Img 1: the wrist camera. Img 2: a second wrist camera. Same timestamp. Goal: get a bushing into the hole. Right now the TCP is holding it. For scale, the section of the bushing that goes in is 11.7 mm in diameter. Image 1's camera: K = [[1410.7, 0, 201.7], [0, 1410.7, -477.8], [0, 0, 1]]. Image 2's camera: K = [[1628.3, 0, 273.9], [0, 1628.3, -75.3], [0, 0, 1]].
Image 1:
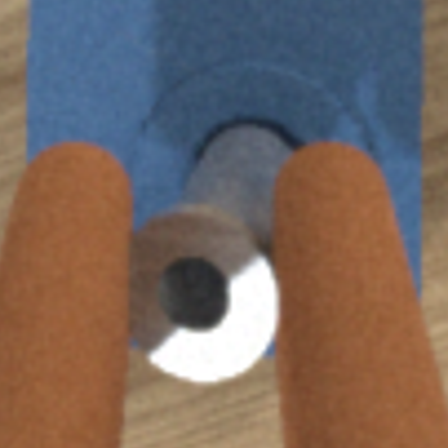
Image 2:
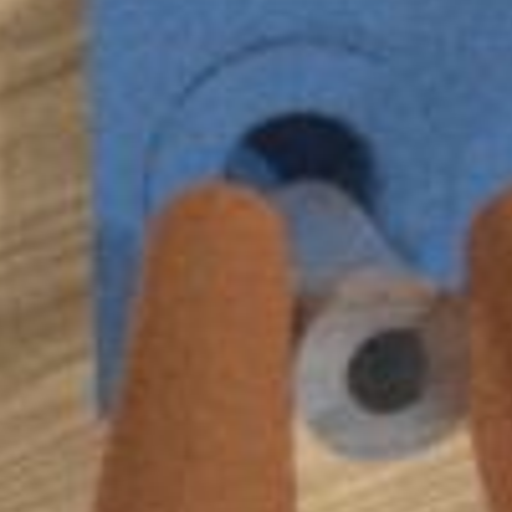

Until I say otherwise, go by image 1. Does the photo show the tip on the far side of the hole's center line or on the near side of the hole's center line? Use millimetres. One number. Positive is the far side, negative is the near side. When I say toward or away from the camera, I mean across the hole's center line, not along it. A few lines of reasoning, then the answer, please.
Image 1: tip at [251, 177], hole at [252, 187]
Image 2: tip at [304, 240], hole at [300, 190]
Let g be the gap along the axis, d the offset away from image 1's camera, and s the offset to the right in image 1
s ≈ -0.2 mm
In image 1 it looks -1.0 mm out along the axis: 0.42 g + 0.91 d = -1.0
In image 2 it looks 4.6 mm out along the axis: 0.36 g - 0.87 d - 0.33 s = 4.6
Solving: g = 4.7 mm, d = -3.3 mm
Final answer: -3.3
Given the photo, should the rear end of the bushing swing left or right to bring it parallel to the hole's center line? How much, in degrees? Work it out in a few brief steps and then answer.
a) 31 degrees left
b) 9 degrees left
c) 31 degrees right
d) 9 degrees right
Tip at [251, 177]
20 mm back along its center line: [210, 263]
If it were straight, that would be at [241, 268]
The difference has a component of 31.8 px left
At about 10.01 px/mm, that's 31.8 / 10.01 = 3.2 mm
Its rear end leans asin(3.2 / 20) = 9° that way, so its tip points right
Final answer: d
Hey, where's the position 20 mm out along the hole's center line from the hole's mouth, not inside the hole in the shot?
[243, 277]
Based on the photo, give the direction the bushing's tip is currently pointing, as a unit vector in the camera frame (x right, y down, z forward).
[0.24, 0.02, 0.97]
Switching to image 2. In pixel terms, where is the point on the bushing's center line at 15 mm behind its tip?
[349, 309]
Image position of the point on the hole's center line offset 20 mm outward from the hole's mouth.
[324, 274]
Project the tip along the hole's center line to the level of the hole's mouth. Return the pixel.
[299, 222]
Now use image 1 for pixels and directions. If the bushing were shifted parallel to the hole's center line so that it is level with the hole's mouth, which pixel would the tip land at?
[253, 159]
